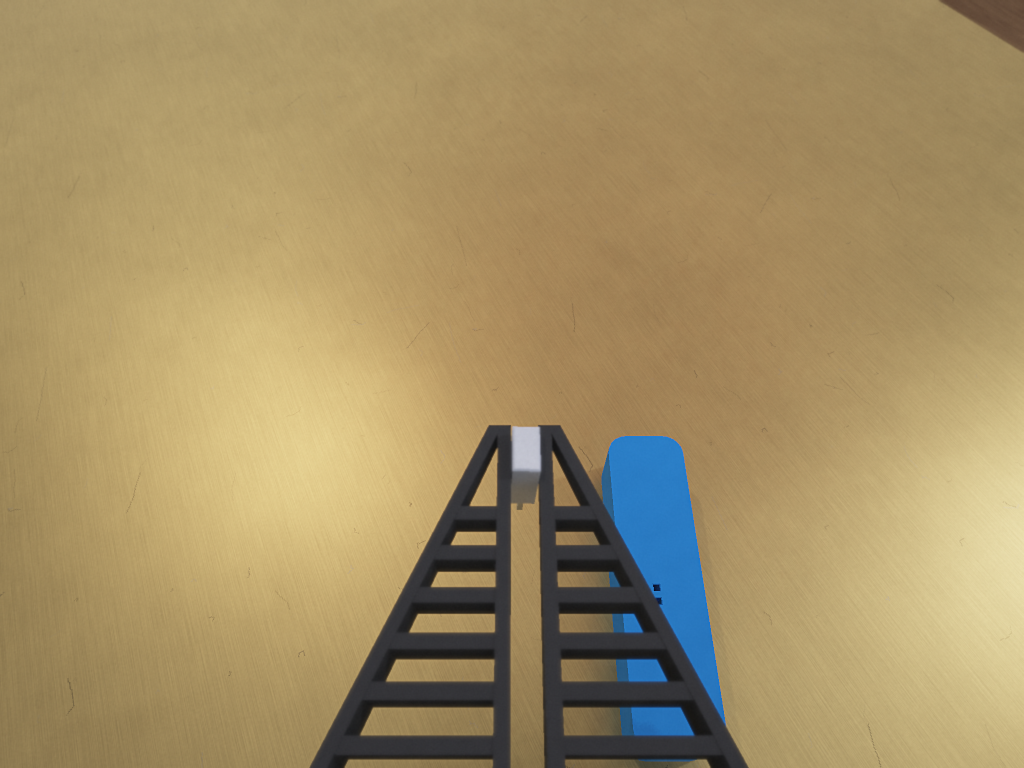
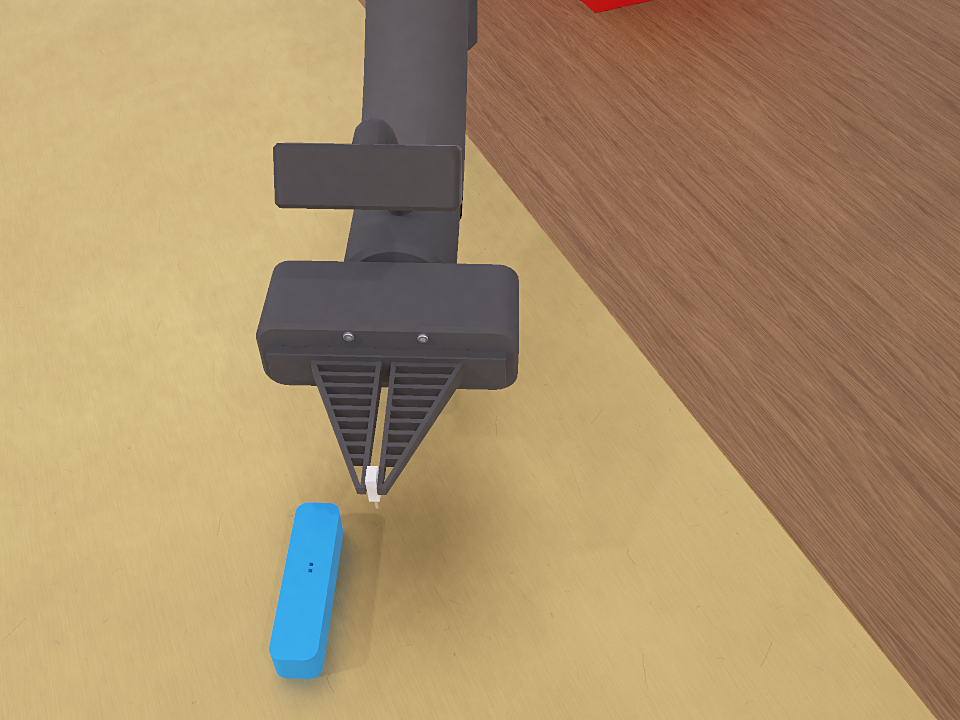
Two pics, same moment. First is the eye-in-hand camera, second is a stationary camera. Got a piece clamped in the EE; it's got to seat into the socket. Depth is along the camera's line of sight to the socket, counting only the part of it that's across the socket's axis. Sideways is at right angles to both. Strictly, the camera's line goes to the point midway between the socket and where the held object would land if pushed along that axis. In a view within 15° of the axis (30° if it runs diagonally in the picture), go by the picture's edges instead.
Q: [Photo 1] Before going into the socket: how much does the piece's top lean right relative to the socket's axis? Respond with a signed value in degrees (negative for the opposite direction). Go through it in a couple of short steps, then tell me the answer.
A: Bottom at (519, 498)
20 mm back along its center line: (525, 452)
If it were straight, that would be at (520, 450)
The difference has a component of 5.5 px right
At about 5.99 px/mm, that's 5.5 / 5.99 = 0.9 mm
Its top leans asin(0.9 / 20) = 3° that way, so its bottom points left
Answer: 3

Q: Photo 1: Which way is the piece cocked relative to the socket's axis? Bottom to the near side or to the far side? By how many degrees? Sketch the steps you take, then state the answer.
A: If it were straight, the piece would be seen about 23° from end-on
It's seen about 22° from end-on
Its top leans 23 - 22 = 1° to the near side, so its bottom points to the far side
Answer: 1° to the far side

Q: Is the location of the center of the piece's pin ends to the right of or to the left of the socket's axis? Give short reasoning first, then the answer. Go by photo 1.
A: Bottom at (519, 498), socket at (657, 594)
Gap along the axis ≈ 57.9 mm
Pushed straight in, it lands at (517, 584)
Its miss has a component of 135.7 px left
Scale that way ≈ 3.88 px/mm
Offset = 135.7 / 3.88 = 35.0 mm
Answer: left
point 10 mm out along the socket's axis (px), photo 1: (664, 583)
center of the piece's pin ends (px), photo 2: (377, 504)
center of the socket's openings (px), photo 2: (310, 567)
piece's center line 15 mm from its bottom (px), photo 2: (373, 483)
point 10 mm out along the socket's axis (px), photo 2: (308, 556)
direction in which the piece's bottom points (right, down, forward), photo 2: [0.04, 0.70, 0.72]
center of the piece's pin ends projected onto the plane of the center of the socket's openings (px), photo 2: (387, 573)

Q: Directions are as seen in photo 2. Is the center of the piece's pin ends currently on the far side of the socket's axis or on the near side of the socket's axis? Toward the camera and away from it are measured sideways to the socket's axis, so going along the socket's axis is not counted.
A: near side
